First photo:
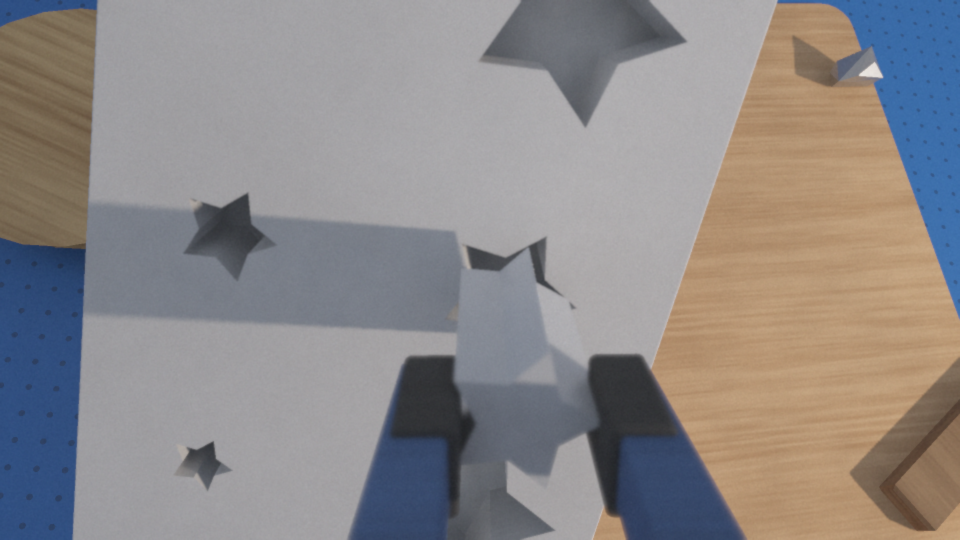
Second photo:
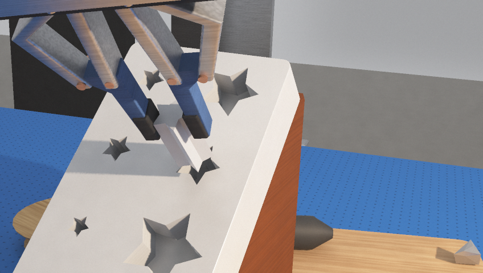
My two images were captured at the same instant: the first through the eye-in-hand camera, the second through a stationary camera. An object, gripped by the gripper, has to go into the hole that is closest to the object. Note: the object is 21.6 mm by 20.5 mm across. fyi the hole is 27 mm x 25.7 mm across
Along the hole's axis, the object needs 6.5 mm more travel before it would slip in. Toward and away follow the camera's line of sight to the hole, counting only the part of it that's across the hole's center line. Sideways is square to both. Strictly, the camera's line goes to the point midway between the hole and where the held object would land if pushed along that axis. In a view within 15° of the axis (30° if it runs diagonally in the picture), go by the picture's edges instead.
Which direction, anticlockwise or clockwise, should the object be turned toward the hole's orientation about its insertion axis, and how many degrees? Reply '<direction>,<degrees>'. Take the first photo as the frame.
clockwise,13.2

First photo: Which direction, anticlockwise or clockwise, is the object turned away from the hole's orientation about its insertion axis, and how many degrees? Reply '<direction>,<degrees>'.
anticlockwise,13.2

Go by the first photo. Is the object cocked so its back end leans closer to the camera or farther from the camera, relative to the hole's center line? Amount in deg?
0.0 degrees

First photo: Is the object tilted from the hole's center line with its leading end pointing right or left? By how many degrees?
0.0 degrees

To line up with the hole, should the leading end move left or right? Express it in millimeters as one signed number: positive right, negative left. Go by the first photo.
0.0

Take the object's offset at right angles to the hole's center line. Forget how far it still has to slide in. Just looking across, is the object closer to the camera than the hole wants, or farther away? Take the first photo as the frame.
closer

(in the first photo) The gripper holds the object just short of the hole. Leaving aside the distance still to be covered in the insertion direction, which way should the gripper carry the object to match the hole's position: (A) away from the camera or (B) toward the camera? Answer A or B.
A
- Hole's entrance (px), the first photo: (508, 293)
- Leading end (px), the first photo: (509, 300)
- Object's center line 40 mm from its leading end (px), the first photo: (520, 408)
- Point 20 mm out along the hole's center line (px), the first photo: (513, 336)
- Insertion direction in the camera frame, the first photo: [0.00, -0.34, 0.94]
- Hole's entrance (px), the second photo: (198, 163)
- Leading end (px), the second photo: (195, 156)
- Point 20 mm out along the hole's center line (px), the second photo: (188, 146)
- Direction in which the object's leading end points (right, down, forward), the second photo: [0.24, 0.53, 0.81]
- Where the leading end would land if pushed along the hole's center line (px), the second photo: (198, 161)
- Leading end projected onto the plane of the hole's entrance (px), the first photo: (508, 288)

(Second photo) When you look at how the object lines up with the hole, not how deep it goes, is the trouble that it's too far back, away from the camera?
Yes

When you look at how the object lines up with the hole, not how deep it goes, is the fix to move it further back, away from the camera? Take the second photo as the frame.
No
